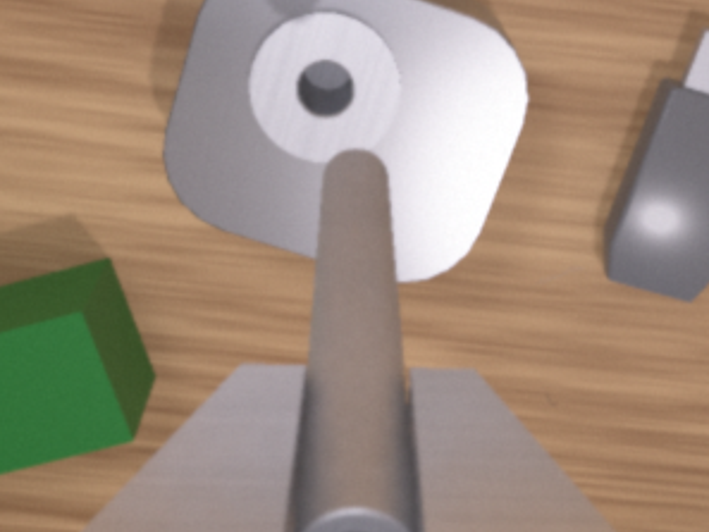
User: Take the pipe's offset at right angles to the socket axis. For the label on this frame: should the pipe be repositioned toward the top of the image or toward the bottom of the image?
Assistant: Top
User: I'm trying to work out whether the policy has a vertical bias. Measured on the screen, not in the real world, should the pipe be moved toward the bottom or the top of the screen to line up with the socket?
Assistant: Top
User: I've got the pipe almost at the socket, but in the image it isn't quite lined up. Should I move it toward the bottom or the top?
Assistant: top
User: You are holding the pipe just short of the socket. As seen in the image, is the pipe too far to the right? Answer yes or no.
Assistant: Yes
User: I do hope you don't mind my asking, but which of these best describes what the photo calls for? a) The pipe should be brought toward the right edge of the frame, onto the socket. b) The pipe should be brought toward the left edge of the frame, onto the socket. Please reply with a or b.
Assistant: b
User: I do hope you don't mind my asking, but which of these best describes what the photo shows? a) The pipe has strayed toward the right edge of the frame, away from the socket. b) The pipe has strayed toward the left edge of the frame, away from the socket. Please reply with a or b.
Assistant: a
